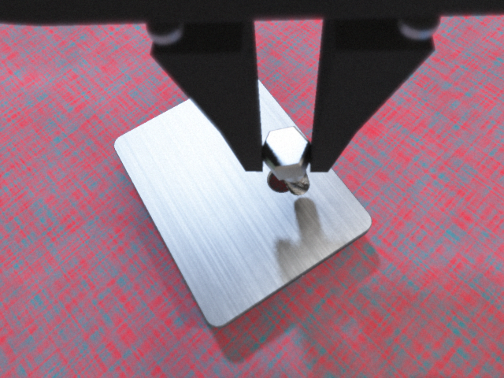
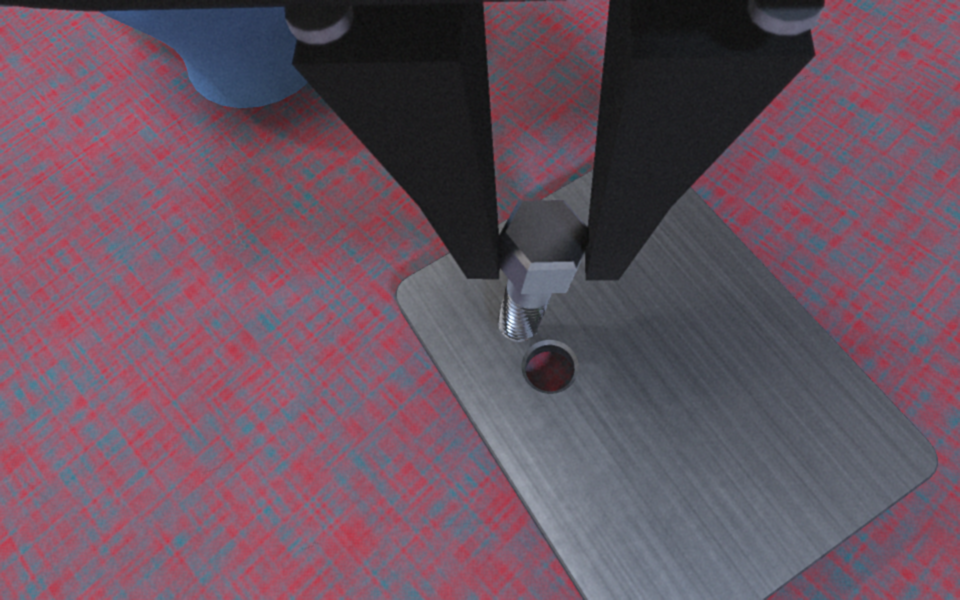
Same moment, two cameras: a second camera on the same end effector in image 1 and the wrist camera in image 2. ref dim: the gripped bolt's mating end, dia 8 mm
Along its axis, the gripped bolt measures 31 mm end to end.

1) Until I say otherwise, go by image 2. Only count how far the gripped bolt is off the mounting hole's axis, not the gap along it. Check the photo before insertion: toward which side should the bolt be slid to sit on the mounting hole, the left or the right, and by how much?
The right, 5.9 mm
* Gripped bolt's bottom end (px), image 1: [298, 185]
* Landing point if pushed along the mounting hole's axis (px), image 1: [297, 193]
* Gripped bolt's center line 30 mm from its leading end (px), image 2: [546, 233]
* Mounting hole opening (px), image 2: [549, 366]
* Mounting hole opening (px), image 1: [281, 179]
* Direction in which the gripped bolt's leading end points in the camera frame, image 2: [-0.09, 0.48, 0.87]
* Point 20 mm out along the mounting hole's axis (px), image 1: [281, 153]
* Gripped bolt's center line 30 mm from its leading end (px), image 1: [284, 147]
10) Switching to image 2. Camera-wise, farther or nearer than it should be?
Farther
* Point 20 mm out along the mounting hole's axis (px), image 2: [551, 326]
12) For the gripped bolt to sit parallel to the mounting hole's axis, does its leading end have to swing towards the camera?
No
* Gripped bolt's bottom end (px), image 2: [518, 323]
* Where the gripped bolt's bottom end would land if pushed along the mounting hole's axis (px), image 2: [519, 338]
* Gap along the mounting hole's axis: 7.5 mm
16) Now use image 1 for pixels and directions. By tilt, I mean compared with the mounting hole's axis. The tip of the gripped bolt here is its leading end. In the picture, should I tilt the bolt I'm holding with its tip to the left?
Yes
